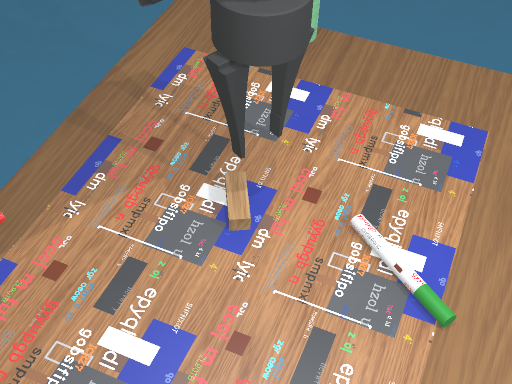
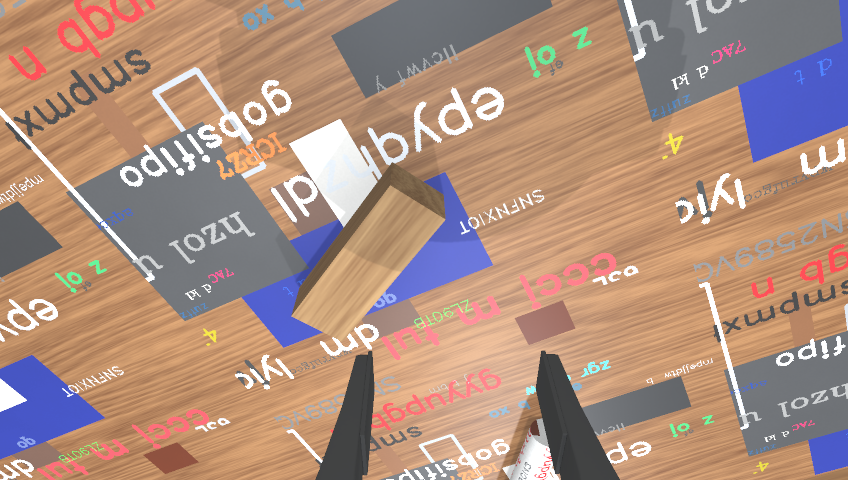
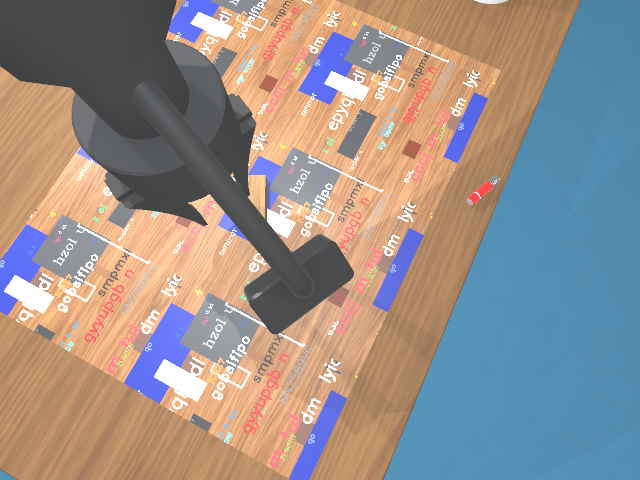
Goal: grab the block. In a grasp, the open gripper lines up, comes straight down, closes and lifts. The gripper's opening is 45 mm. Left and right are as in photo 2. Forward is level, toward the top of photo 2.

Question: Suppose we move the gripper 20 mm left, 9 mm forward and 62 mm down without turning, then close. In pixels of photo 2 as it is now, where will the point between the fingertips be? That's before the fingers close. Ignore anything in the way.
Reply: (390, 225)

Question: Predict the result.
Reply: It's held firmly, and lifts cleanly.

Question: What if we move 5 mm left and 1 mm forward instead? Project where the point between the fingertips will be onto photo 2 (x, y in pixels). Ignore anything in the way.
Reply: (438, 367)

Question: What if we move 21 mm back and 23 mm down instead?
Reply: (450, 366)
